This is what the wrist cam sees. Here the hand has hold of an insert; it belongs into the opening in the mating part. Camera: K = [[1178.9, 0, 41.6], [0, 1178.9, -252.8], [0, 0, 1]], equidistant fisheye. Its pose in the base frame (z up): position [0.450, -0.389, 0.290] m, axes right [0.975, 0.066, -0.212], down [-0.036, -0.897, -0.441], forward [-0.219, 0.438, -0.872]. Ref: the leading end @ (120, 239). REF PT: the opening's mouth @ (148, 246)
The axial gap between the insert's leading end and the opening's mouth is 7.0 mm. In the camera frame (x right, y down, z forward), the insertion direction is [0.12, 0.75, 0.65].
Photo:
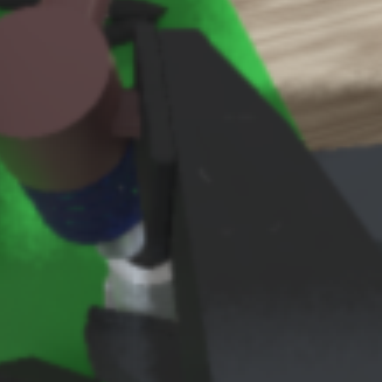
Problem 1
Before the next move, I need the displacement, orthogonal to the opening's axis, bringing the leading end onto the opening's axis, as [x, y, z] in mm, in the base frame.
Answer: [3.0, 2.2, -1.1]
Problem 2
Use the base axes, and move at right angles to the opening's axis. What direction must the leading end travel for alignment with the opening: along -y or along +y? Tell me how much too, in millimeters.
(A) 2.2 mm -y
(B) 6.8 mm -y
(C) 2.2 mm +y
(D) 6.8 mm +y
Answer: C
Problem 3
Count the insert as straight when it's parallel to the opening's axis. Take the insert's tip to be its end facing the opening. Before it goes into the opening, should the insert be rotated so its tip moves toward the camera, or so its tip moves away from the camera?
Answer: It should be rotated so its tip moves toward the camera.
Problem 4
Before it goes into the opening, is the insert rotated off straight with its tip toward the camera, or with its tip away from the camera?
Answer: It's rotated with its tip away from the camera.
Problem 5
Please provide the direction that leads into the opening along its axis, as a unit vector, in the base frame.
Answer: [-0.05, -0.38, -0.92]
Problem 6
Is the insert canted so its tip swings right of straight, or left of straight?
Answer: Right
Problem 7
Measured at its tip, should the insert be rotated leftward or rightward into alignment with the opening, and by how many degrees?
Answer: Leftward, 7°
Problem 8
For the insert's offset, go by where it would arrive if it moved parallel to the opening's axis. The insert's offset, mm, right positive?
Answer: -3.5 mm
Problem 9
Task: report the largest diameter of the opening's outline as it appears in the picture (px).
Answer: 53 px
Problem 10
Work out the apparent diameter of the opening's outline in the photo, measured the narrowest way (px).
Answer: 46 px
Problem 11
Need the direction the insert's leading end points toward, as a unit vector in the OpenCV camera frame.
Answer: [0.24, 0.71, 0.67]
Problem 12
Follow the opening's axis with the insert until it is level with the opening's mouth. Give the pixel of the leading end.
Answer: (124, 261)
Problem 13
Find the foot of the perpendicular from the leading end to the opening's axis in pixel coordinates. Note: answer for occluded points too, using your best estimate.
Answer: (146, 223)
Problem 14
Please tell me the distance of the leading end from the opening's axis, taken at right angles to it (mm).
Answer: 3.9 mm
